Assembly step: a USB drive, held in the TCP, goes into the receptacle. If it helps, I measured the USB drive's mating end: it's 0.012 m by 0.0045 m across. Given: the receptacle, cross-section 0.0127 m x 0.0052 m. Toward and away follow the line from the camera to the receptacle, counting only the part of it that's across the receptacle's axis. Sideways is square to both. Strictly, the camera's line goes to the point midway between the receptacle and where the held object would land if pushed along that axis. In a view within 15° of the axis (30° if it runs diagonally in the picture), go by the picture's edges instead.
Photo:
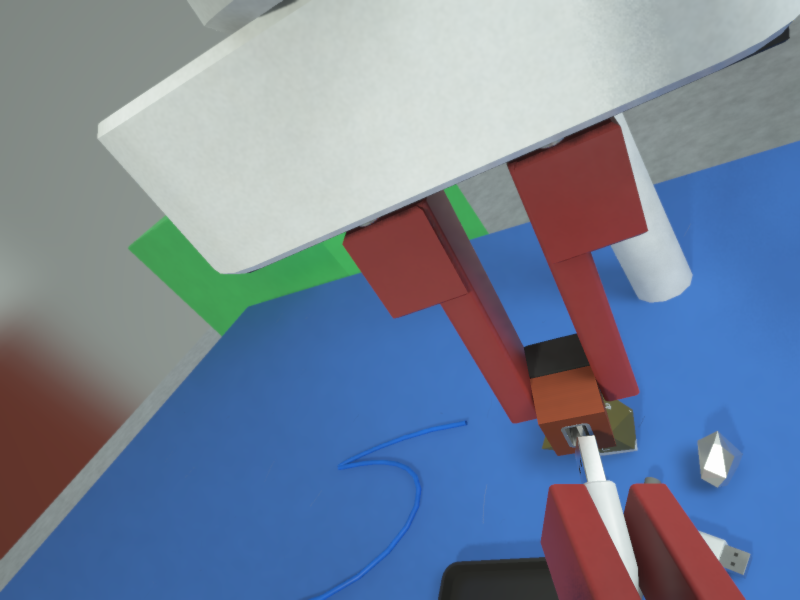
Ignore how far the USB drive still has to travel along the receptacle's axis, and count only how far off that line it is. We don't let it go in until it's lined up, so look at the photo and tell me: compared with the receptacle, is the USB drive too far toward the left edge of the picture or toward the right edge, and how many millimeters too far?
Toward the right edge, 1 mm
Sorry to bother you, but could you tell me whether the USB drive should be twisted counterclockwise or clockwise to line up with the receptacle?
Counterclockwise
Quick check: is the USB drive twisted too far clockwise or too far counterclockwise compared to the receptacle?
clockwise
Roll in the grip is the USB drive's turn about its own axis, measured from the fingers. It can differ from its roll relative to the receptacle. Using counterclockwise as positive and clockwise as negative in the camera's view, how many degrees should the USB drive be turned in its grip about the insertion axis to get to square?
-13°
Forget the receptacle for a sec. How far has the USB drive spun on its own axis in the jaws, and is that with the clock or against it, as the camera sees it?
13 degrees against the clock
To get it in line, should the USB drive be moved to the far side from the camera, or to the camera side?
To the camera side, 2 mm.
